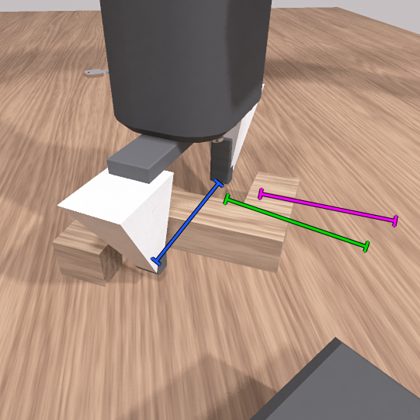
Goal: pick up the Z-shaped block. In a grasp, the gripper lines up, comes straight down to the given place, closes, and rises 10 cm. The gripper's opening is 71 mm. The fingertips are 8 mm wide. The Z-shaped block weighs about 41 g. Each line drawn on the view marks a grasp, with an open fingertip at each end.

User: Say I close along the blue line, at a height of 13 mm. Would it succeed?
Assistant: Yes
